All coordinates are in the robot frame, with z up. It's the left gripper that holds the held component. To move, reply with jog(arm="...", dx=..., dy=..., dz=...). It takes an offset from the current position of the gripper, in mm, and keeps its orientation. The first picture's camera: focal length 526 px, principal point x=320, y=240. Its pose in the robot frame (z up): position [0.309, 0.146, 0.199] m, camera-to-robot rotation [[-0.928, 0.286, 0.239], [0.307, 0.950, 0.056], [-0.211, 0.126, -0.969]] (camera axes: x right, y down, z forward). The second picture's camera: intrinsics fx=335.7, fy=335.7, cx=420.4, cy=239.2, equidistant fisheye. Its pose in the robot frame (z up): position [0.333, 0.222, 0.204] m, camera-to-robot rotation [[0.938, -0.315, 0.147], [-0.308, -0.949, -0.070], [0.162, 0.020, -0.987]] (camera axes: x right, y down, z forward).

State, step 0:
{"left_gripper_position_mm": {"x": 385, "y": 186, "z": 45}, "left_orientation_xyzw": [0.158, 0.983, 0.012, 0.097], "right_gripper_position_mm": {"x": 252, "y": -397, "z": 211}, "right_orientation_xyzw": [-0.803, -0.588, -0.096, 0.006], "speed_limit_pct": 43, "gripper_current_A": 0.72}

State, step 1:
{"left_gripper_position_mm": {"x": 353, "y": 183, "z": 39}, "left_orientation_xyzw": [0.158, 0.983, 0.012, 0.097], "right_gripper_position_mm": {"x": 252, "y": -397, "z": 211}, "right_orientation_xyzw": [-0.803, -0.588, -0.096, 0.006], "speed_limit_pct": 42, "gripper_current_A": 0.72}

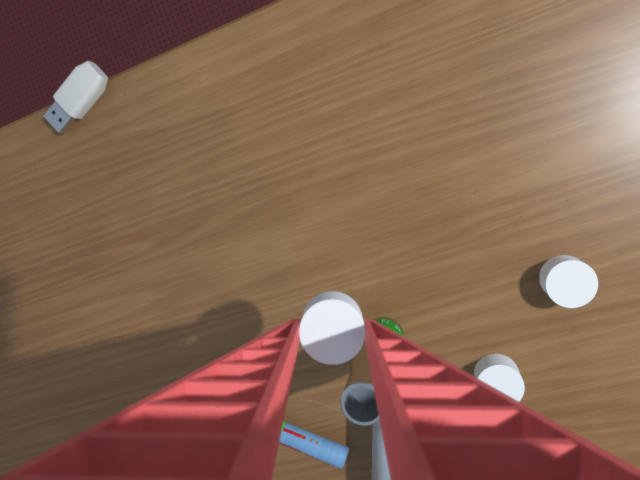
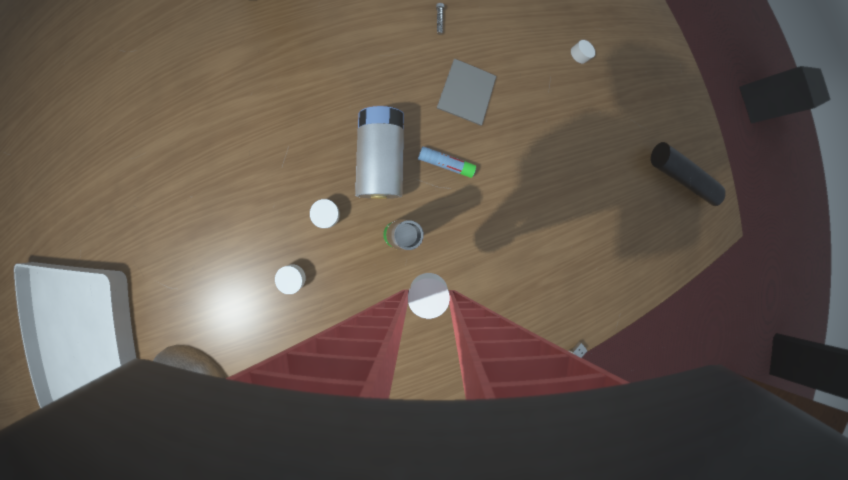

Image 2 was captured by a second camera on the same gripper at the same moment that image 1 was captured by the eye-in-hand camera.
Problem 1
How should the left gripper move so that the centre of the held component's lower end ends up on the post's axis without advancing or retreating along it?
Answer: jog(arm="left", dx=0, dy=31, dz=0)
